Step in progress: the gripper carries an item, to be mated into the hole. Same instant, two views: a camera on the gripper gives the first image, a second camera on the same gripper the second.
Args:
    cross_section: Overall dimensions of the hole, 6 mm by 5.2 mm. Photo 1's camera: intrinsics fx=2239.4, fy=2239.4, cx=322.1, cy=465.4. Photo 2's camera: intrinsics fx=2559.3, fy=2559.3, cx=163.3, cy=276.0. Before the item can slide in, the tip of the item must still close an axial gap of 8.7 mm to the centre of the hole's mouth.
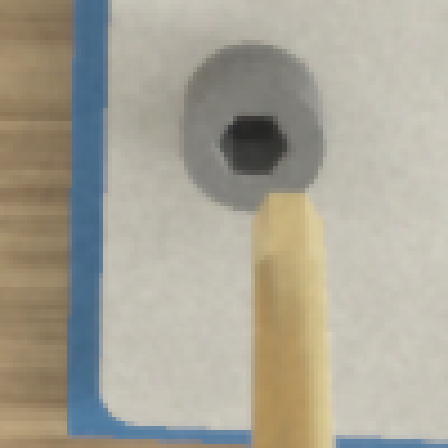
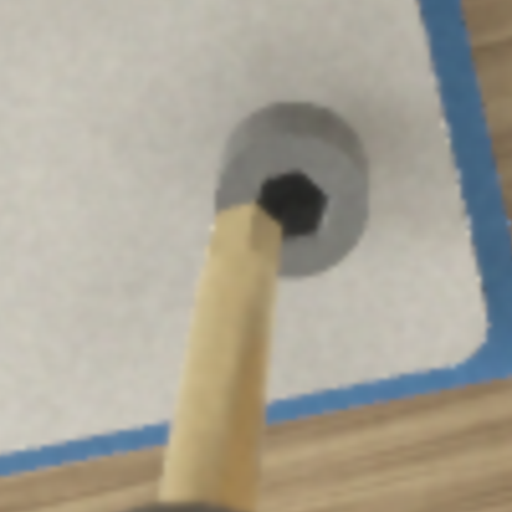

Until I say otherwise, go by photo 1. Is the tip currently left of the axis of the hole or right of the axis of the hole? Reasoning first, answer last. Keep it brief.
Tip at (286, 218), hole at (252, 148)
Gap along the axis ≈ 8.7 mm
Pushed straight in, it lands at (285, 168)
Its miss has a component of 32.4 px right
Scale that way ≈ 12.16 px/mm
Offset = 32.4 / 12.16 = 2.7 mm
So: right

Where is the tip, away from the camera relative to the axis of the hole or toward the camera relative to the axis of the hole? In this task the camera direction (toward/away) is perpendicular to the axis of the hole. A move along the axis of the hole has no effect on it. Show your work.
Photo 1: tip at (286, 218), hole at (252, 148)
Photo 2: tip at (245, 236), hole at (291, 207)
Let g be the gap along the axis, d the offset away from photo 1's camera, and s the offset to the right in photo 1
s ≈ 2.7 mm
In photo 1 it looks 5.5 mm out along the axis: 0.44 g + 0.9 d - 0.01 s = 5.5
In photo 2 it looks 2.3 mm out along the axis: 0.36 g - 0.87 d + 0.34 s = 2.3
Solving: g = 8.6 mm, d = 2.0 mm
So: away

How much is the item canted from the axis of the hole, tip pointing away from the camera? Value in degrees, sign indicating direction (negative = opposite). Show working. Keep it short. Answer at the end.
If it were straight, the item would be seen about 28° from end-on
It's seen about 29° from end-on
Its tail end leans 29 - 28 = 1° away from the camera, so its tip points toward the camera
So: -1
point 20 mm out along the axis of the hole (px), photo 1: (252, 266)
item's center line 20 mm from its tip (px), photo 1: (290, 354)
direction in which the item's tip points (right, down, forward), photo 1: [-0.03, -0.58, 0.81]
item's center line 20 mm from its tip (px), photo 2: (230, 342)
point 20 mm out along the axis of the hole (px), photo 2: (283, 311)
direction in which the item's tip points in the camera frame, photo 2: [0.08, -0.36, 0.93]
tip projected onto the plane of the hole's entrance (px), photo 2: (250, 194)

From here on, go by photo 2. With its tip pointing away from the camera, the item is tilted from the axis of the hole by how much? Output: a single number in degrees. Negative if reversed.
1
